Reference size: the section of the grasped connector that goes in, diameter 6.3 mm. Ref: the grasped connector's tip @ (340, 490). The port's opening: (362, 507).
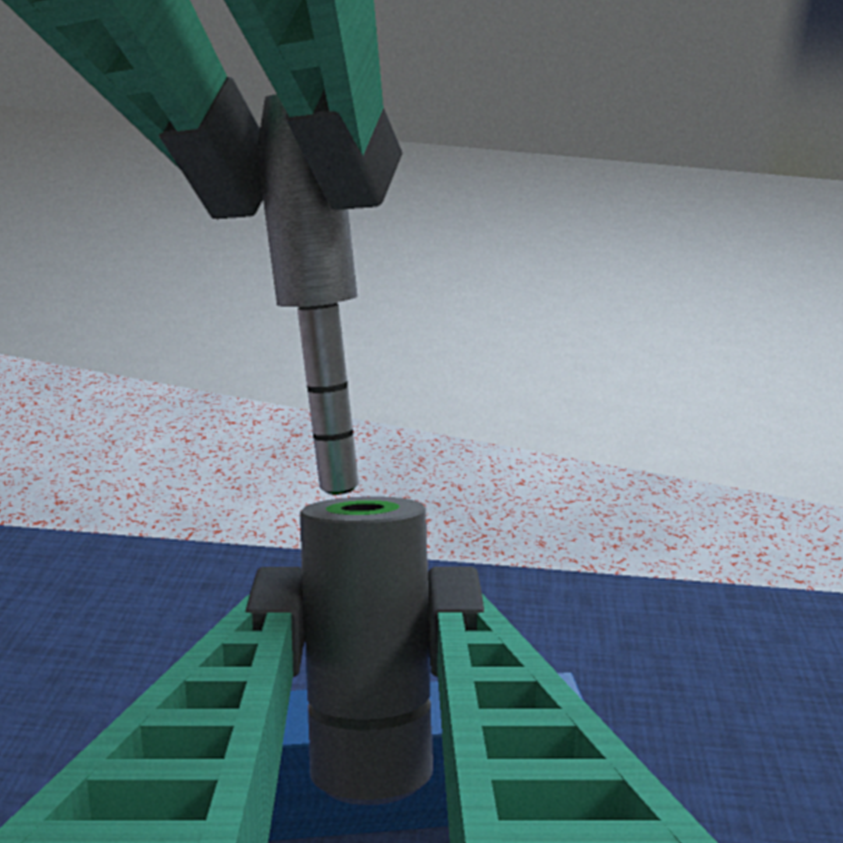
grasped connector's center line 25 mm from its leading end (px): (321, 333)
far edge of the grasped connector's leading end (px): (339, 486)
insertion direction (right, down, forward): [0.03, 0.99, 0.14]
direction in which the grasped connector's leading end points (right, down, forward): [0.10, 0.96, 0.27]
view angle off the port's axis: 79 degrees
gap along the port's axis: 3.0 mm
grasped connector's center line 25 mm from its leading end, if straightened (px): (334, 330)
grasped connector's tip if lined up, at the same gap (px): (362, 489)
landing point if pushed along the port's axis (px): (340, 509)
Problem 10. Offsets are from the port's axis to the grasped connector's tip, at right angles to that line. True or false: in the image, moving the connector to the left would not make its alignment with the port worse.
False
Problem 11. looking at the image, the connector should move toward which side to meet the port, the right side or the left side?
the right side
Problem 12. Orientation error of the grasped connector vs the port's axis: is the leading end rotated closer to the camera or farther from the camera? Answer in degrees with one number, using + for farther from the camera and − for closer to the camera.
7
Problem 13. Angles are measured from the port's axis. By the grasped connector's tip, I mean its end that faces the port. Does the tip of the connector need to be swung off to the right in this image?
No.
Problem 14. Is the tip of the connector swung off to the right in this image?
Yes.
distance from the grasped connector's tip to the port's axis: 3.6 mm
